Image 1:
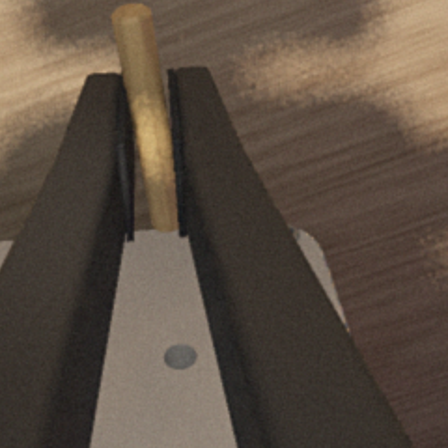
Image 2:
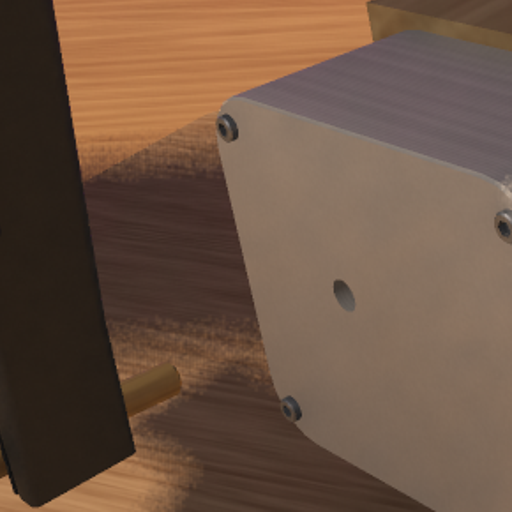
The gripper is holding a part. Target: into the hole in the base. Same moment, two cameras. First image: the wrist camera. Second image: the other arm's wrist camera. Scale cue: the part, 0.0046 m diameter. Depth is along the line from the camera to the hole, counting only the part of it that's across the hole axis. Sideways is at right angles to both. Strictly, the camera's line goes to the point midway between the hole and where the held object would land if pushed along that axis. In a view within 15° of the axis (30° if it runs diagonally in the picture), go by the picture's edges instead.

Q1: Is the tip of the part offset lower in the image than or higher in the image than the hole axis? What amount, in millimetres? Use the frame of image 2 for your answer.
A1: higher, 1.1 mm
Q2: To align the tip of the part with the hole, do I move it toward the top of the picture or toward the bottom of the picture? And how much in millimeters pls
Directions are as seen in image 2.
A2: down, 1.1 mm
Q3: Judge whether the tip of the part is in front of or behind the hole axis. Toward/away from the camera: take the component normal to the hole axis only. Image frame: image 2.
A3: in front
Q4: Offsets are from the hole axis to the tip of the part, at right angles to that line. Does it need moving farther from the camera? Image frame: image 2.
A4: Yes.
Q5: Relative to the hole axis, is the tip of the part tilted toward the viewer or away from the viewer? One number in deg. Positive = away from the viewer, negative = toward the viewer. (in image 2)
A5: 7
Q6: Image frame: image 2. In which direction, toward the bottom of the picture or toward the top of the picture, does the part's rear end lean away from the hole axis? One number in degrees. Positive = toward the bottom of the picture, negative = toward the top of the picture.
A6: -3
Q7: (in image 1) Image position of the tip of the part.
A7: (168, 223)
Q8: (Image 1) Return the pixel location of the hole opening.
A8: (180, 356)
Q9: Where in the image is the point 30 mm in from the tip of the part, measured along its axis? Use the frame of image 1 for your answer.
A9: (134, 30)
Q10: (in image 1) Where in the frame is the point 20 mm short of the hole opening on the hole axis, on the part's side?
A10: (172, 252)
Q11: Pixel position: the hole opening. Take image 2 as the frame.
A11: (344, 295)
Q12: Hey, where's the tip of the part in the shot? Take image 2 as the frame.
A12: (173, 377)
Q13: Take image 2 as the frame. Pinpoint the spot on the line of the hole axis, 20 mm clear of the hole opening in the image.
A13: (218, 362)
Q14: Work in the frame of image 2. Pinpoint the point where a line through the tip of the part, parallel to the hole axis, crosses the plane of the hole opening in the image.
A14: (343, 287)
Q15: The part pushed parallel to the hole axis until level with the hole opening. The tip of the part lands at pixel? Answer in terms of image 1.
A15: (179, 364)
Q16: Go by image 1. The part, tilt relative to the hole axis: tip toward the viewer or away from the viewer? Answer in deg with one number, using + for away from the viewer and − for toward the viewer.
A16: 6
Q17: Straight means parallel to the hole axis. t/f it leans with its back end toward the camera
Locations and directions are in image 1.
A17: true
